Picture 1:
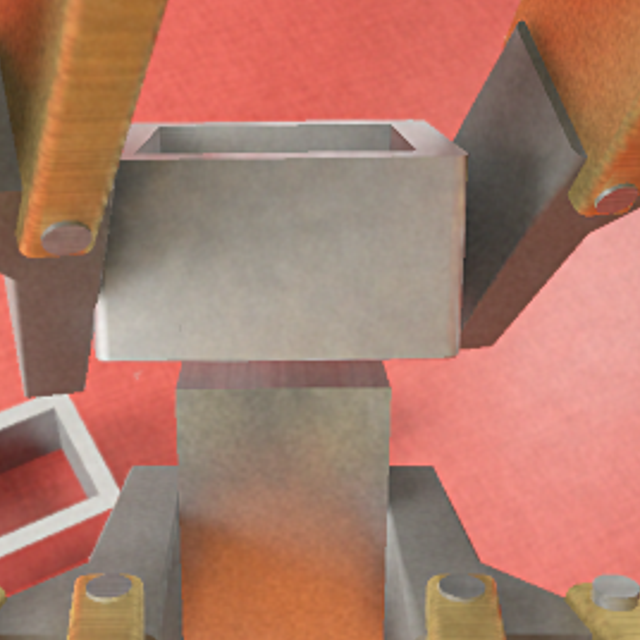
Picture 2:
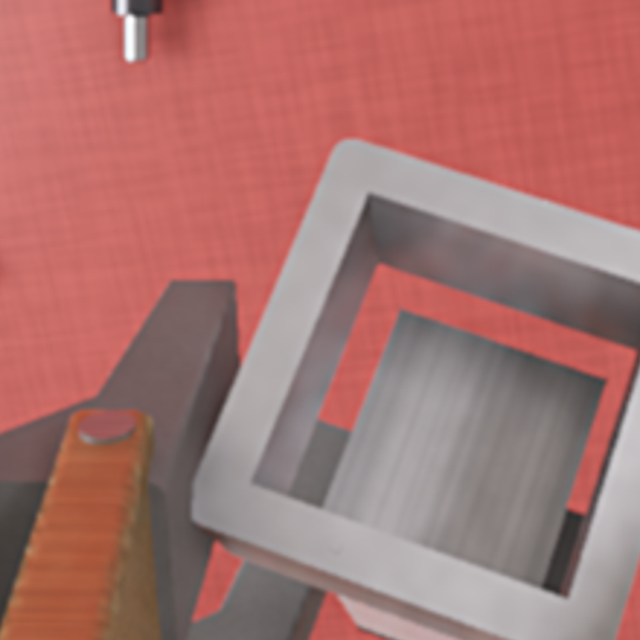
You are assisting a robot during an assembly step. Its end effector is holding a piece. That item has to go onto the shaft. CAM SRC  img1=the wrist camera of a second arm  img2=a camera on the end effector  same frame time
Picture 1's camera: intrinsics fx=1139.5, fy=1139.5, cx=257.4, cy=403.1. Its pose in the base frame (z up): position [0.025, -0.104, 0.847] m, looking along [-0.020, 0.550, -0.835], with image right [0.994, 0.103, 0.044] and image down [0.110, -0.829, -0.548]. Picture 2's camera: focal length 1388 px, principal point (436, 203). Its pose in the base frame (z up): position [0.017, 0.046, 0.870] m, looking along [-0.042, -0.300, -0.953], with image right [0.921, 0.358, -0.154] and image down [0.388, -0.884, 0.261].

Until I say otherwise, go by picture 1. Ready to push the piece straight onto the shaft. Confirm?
Yes. It's lined up and straight, so slide it straight on.
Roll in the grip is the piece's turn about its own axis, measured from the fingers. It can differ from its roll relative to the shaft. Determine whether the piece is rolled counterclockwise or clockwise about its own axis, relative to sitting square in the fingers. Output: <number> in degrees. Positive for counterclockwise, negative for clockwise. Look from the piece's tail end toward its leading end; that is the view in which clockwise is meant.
-19
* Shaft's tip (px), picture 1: (282, 357)
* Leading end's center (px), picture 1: (276, 314)
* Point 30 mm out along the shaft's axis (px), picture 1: (282, 107)
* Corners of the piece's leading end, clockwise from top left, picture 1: (134, 280), (417, 277), (462, 360), (92, 363)
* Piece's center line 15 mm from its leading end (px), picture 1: (275, 191)
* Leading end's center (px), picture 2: (460, 434)
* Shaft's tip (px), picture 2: (466, 445)
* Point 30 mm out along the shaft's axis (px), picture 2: (473, 376)
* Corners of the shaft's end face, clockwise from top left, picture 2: (400, 307), (608, 379), (538, 595), (320, 514)
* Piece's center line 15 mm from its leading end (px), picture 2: (462, 400)
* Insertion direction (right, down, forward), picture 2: [0.00, 0.37, 0.93]
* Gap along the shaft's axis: 5.5 mm
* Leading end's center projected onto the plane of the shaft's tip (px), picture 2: (460, 445)
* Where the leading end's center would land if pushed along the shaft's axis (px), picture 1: (276, 357)
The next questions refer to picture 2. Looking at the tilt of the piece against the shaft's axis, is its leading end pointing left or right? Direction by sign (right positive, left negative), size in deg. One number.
0
